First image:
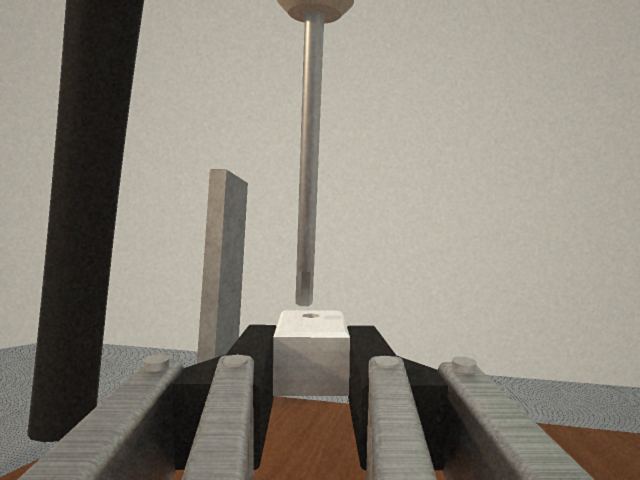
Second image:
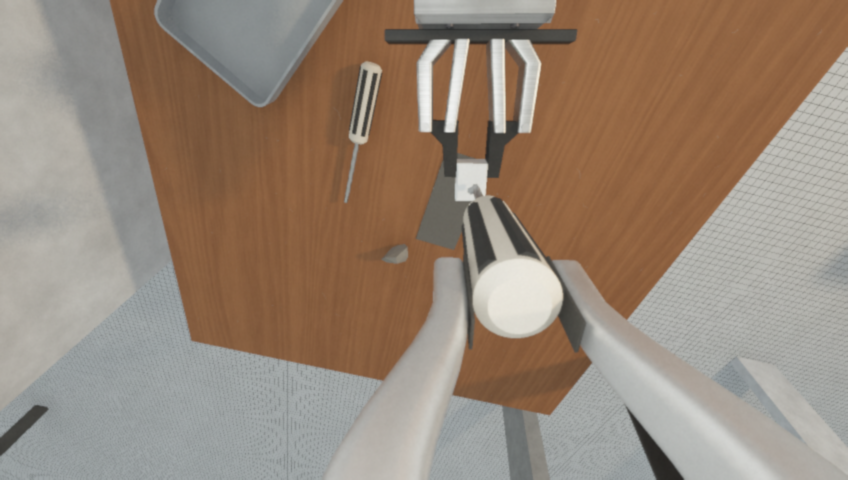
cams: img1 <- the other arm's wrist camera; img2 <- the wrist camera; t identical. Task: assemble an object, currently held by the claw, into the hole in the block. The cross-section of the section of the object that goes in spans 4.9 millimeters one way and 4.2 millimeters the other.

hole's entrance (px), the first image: (311, 315)
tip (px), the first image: (303, 304)
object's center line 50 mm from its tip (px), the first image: (310, 119)
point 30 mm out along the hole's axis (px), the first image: (312, 212)
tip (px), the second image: (475, 187)
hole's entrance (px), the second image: (471, 190)
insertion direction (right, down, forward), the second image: [0.05, -0.41, 0.91]
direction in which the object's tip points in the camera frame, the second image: [0.08, -0.31, 0.95]
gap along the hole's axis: 4.1 mm
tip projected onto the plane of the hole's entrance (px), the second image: (474, 185)
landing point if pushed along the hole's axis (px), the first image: (303, 318)
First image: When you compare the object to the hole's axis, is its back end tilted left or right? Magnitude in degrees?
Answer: right, 1°
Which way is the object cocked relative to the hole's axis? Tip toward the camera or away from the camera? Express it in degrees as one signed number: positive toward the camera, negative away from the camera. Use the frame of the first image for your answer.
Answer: -6
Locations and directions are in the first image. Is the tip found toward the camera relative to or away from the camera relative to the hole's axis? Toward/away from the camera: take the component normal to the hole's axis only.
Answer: toward
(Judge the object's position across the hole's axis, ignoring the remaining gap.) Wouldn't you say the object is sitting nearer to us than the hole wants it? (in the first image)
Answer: Yes
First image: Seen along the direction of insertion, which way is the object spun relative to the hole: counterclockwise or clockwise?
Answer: It's spun clockwise.
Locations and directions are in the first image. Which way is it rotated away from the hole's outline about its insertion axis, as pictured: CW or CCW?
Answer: CW
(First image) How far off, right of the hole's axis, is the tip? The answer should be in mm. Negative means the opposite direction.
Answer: -2.1
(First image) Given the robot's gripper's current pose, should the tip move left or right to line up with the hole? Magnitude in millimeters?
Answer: right, 2.1 mm
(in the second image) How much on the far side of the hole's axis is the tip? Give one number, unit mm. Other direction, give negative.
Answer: -2.7
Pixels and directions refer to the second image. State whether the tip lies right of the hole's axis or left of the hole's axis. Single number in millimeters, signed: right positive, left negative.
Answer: 3.1
